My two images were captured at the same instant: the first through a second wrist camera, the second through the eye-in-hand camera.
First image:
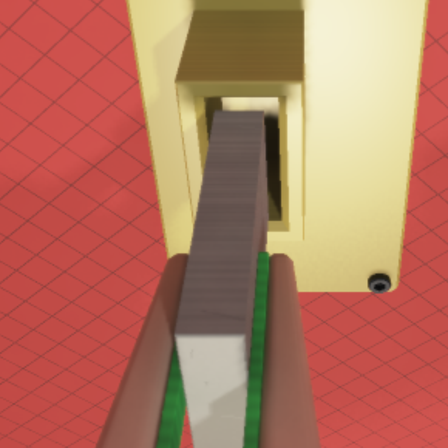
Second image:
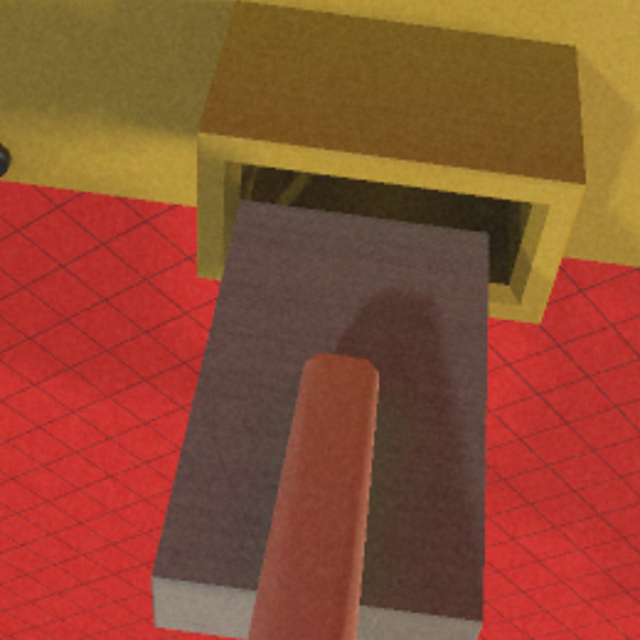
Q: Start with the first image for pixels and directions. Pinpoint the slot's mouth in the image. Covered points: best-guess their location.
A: (244, 168)

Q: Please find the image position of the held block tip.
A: (243, 165)

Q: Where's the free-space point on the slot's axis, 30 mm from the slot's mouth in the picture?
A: (229, 305)

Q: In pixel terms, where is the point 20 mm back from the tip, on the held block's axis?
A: (233, 251)

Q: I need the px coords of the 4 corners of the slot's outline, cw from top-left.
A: (202, 102), (278, 102), (281, 226), (215, 226)

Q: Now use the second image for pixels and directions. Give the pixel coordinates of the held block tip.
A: (360, 242)

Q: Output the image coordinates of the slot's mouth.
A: (378, 236)

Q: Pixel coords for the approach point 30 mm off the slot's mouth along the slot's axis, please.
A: (353, 468)

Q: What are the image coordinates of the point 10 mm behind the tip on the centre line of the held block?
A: (352, 311)

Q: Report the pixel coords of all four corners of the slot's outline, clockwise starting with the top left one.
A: (239, 173), (533, 213), (508, 295), (236, 258)

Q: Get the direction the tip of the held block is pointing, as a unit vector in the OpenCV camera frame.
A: [0.10, -0.70, 0.71]

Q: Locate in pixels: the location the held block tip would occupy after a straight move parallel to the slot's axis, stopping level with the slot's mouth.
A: (361, 234)

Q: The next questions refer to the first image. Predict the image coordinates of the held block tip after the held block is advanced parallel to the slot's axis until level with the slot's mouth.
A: (243, 161)

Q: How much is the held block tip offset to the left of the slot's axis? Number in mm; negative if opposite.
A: 0
